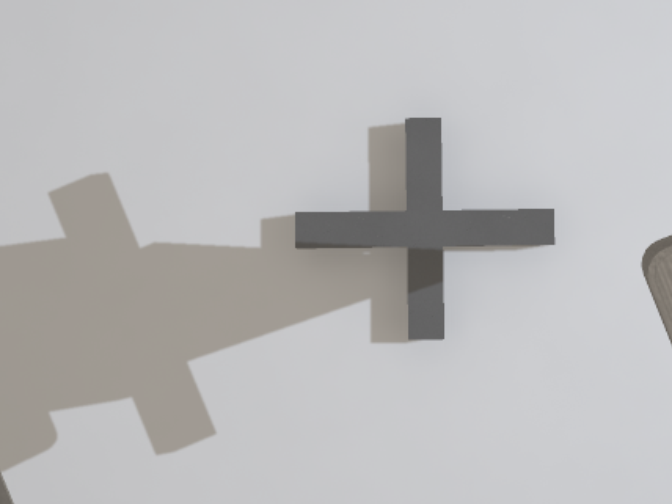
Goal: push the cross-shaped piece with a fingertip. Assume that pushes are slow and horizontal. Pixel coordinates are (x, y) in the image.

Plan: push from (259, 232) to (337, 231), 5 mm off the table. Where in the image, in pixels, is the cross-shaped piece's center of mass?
(424, 229)

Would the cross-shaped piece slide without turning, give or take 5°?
Yes.
